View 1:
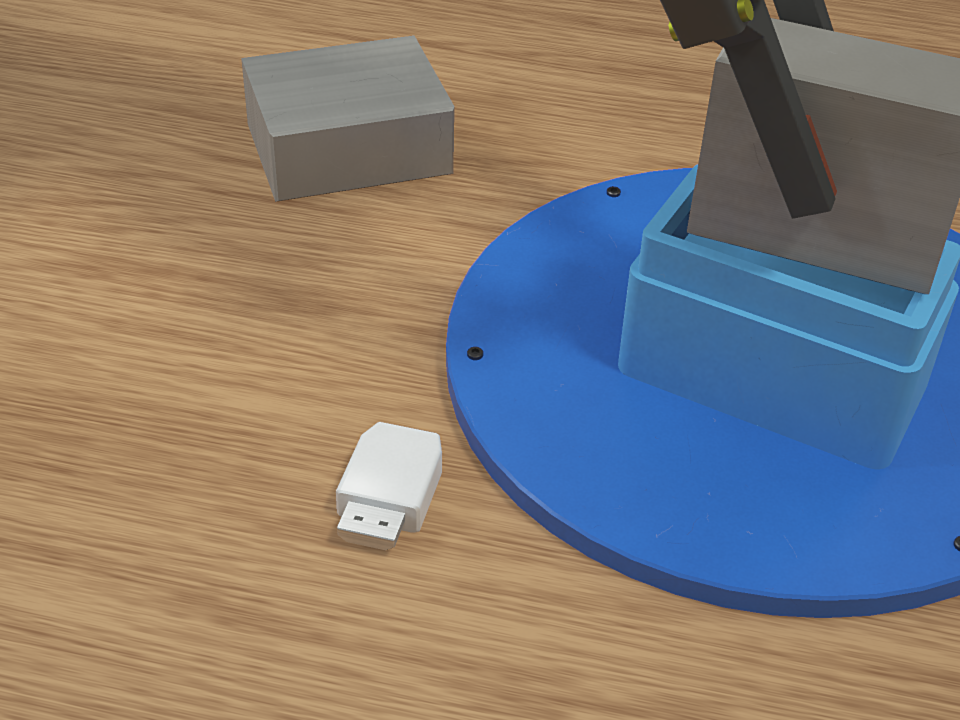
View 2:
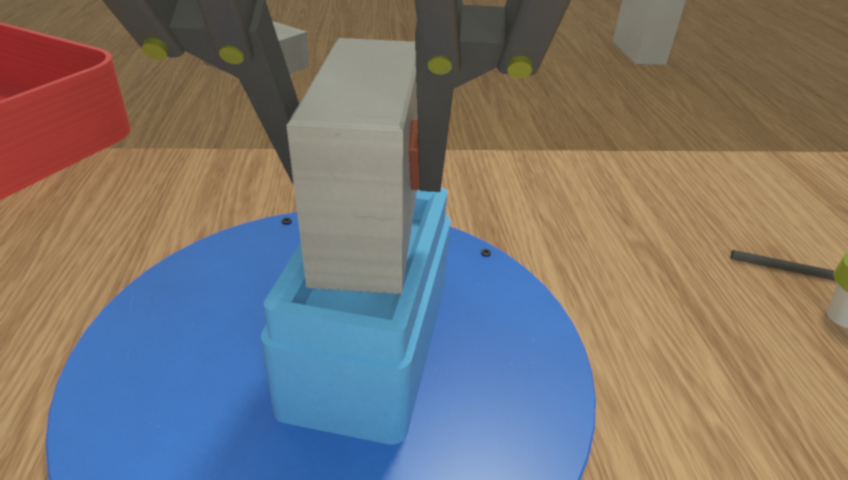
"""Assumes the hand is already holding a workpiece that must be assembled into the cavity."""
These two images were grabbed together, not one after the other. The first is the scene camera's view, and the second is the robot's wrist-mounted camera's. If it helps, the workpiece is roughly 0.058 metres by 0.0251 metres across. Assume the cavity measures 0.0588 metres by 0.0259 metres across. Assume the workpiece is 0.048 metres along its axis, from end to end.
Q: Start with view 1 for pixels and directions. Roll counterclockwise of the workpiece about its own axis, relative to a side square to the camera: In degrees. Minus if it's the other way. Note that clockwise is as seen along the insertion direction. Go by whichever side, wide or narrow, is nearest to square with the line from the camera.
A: -4
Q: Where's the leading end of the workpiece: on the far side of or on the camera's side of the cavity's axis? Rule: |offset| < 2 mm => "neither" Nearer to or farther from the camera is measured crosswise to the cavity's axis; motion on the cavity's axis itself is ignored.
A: neither
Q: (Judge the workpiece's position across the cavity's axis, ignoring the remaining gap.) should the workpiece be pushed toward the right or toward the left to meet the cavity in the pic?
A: toward the left
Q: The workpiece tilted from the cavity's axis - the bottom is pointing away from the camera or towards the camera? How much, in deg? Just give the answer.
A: towards, 1°
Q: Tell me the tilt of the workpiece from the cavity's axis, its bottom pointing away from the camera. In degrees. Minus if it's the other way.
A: -1
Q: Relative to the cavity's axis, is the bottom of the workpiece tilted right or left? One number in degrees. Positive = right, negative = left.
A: 0
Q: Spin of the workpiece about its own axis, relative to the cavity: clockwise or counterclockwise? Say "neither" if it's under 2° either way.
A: counterclockwise
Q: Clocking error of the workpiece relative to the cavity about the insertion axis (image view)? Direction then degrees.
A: CCW 7 deg
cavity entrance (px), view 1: (802, 240)
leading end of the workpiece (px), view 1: (815, 237)
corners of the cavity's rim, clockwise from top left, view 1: (710, 178), (935, 250), (905, 309), (670, 230)
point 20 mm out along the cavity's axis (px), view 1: (817, 172)
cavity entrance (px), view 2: (368, 239)
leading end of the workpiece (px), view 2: (369, 229)
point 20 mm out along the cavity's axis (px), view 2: (367, 182)
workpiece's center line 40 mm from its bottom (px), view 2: (365, 104)
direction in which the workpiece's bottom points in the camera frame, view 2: [-0.03, 0.81, 0.59]
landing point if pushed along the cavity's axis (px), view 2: (369, 234)
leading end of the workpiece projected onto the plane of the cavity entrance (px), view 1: (813, 243)
